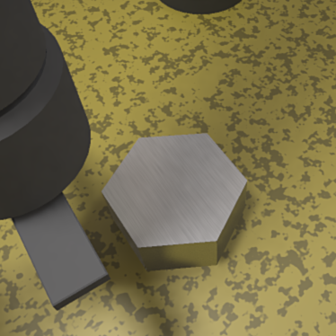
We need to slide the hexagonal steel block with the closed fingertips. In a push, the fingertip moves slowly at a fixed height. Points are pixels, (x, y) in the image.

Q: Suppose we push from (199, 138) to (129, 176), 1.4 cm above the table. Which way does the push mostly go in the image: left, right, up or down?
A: left

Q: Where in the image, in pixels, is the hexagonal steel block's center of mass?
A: (177, 200)

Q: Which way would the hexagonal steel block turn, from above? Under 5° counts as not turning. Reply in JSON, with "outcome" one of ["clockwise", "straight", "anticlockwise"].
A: {"outcome": "anticlockwise"}
